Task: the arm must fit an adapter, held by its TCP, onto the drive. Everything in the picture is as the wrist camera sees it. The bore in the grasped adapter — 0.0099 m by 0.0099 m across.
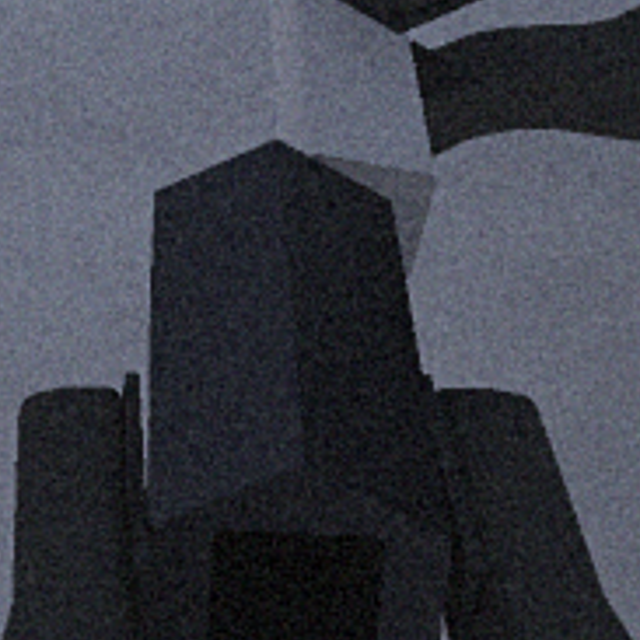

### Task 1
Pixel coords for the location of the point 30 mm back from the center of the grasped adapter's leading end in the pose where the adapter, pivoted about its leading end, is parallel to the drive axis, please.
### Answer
[283, 563]
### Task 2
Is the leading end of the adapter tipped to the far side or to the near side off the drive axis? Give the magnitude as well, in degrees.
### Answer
near side, 1.2°
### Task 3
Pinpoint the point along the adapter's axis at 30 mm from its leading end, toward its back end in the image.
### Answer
[292, 570]
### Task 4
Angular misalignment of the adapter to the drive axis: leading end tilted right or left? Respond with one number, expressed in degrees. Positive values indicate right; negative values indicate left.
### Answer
-0.9
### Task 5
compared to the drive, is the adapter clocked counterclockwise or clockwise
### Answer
counterclockwise
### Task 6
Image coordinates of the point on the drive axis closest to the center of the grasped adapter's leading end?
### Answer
[360, 221]
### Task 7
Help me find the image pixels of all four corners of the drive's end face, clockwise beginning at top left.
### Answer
[309, 152], [438, 175], [408, 282], [282, 259]
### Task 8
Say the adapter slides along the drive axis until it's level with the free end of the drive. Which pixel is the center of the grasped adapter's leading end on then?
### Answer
[268, 246]
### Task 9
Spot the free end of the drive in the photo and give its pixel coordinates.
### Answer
[359, 218]
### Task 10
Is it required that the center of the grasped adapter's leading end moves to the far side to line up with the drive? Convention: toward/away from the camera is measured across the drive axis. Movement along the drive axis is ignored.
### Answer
no
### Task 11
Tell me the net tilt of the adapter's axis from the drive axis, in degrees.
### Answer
1.5°
